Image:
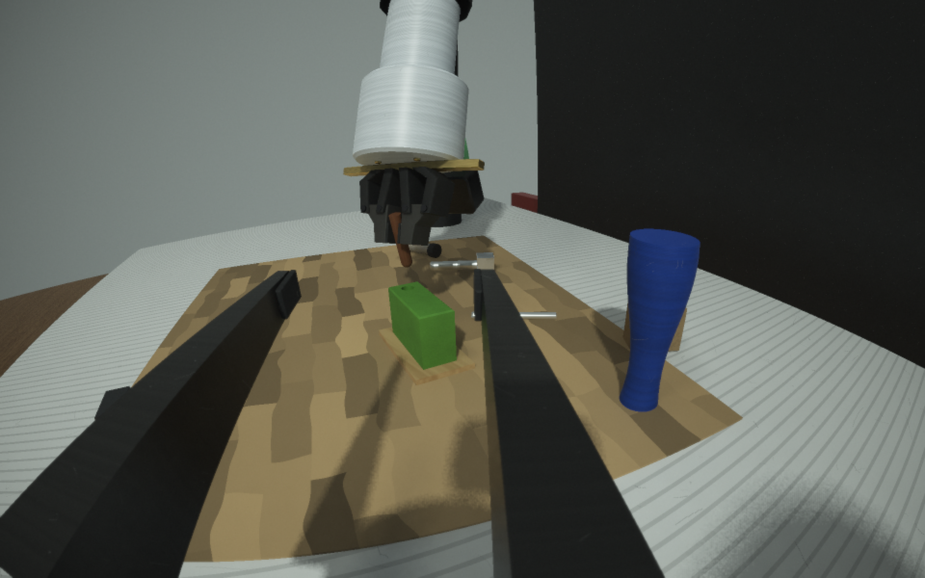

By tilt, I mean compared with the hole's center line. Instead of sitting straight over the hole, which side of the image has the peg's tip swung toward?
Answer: Right

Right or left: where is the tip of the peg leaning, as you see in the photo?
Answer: right

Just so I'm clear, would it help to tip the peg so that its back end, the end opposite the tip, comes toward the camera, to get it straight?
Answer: No

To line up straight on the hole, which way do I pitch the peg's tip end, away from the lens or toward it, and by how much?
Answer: Toward the lens, 9°

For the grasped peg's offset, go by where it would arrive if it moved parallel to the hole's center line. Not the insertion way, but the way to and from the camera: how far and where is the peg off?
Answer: 18.6 mm too far from the camera

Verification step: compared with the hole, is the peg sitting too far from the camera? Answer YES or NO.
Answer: YES

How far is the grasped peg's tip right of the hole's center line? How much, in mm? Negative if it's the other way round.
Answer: 1.3

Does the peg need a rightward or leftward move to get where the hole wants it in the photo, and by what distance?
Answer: Leftward, 1.3 mm

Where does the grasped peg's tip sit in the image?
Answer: (407, 266)

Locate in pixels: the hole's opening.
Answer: (407, 288)

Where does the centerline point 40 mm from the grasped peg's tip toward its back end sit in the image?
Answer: (395, 217)

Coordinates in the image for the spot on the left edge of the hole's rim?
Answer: (401, 288)

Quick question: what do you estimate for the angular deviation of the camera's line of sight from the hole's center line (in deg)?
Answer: 69 degrees

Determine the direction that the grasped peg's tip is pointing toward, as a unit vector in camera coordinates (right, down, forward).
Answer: [0.16, 0.84, 0.52]

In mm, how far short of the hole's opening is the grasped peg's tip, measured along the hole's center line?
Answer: 10.0 mm

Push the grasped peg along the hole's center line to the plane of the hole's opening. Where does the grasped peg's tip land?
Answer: (408, 279)

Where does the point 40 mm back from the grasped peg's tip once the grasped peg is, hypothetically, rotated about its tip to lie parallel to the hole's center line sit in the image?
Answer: (404, 213)
